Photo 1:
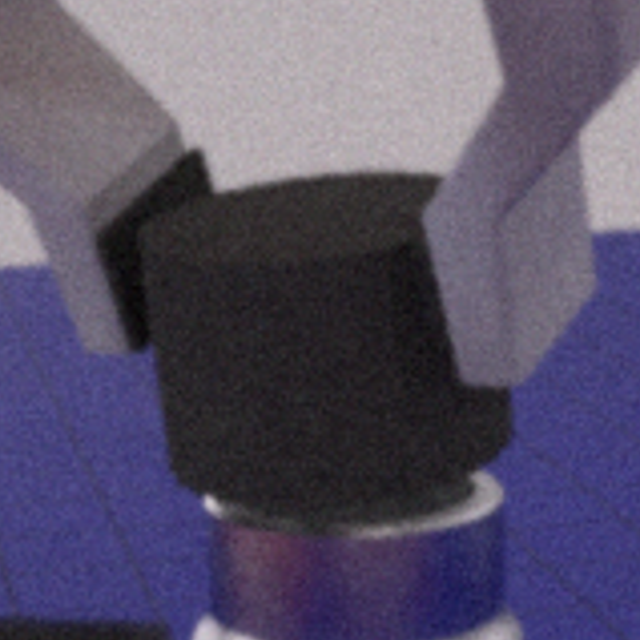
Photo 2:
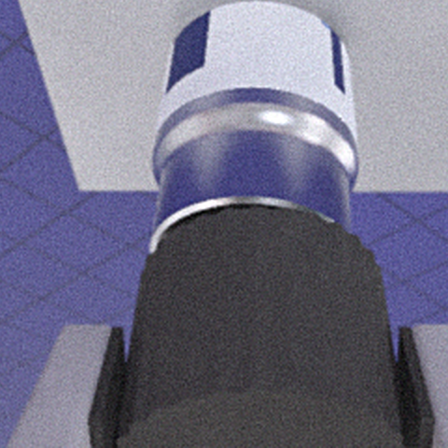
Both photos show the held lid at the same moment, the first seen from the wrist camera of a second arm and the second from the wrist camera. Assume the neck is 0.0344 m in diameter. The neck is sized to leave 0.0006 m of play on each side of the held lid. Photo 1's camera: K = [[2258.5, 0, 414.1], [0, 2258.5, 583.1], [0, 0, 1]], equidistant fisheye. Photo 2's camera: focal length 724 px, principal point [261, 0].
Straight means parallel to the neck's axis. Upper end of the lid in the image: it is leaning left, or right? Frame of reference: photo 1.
left

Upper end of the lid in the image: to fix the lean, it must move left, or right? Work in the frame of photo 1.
right

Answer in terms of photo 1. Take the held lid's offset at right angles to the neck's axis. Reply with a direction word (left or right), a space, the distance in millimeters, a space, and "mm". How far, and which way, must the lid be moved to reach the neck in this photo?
right 1.4 mm

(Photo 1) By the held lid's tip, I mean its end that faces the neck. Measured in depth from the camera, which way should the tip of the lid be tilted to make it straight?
Toward the camera

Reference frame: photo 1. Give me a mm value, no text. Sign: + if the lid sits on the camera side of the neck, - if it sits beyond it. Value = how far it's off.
-1.2
